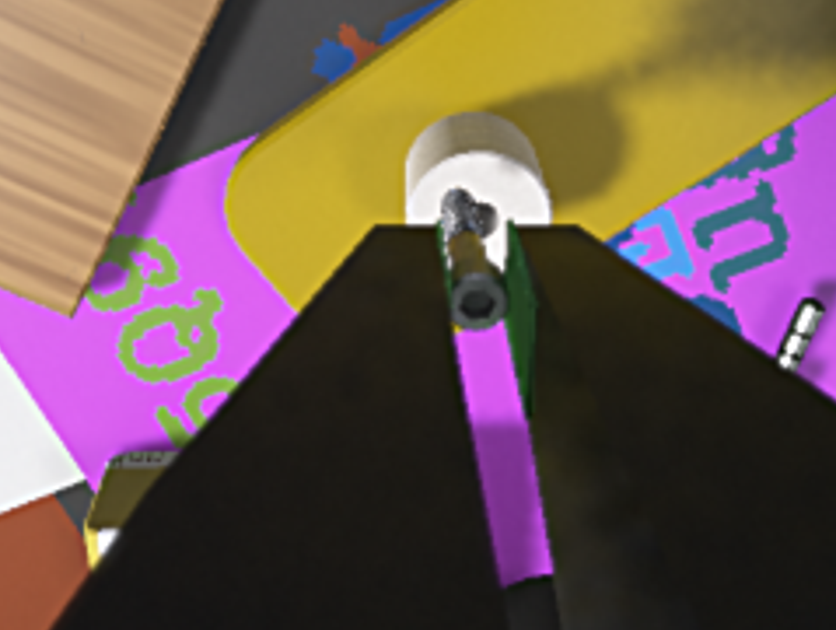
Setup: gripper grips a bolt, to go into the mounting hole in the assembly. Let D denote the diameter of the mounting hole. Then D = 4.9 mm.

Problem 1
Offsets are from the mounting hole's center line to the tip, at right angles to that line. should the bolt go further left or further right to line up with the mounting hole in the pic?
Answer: further right
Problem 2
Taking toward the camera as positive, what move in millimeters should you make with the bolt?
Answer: -6 mm
